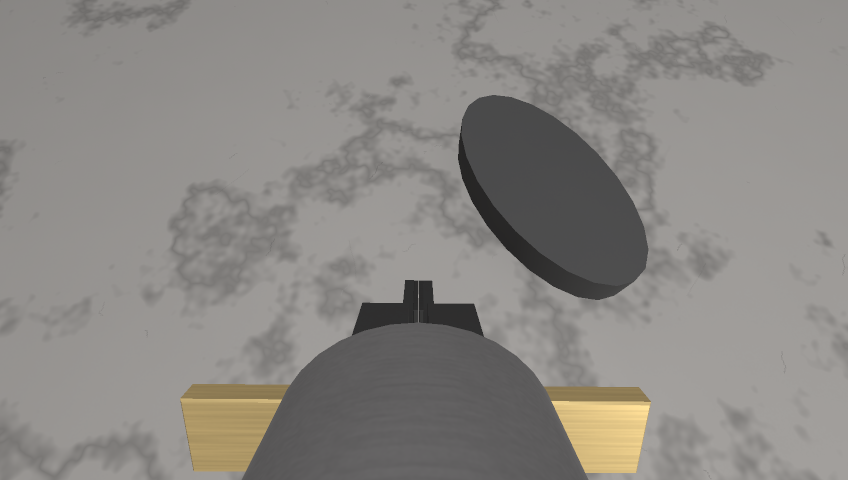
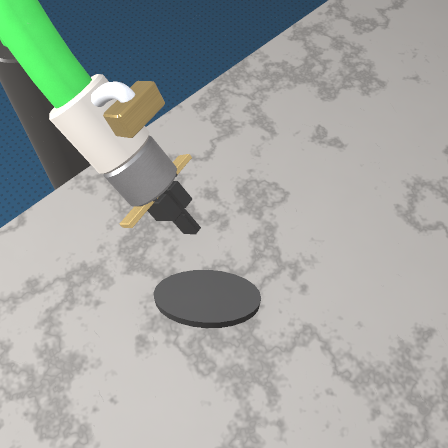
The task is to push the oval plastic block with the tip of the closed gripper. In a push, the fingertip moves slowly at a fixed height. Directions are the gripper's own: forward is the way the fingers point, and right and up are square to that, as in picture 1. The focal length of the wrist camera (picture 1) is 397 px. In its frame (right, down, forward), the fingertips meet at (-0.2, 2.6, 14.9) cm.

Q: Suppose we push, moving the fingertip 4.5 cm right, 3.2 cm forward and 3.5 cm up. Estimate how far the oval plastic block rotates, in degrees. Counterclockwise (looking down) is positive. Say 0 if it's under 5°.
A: 0

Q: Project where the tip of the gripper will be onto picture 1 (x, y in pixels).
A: (525, 201)
